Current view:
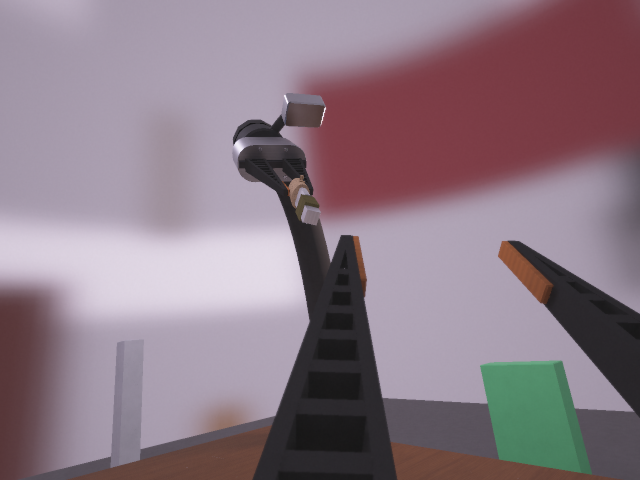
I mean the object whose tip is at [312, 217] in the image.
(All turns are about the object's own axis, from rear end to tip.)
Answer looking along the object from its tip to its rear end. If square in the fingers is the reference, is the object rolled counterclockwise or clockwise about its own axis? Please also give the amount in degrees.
14.7° clockwise
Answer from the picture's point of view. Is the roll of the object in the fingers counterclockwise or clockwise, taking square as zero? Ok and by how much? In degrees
14.7° clockwise
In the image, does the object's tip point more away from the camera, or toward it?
toward
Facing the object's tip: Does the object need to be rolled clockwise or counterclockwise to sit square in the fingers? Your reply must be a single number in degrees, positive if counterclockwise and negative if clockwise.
+14.7
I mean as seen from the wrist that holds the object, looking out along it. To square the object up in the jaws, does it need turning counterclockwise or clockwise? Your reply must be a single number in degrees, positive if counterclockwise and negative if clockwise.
-14.7
